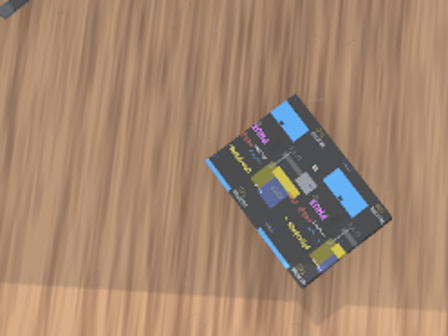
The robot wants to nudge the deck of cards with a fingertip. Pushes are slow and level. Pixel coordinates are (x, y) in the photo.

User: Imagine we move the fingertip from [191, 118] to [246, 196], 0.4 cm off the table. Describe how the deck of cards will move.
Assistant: It slides, and turns counterclockwise by about 20° (seen from above).
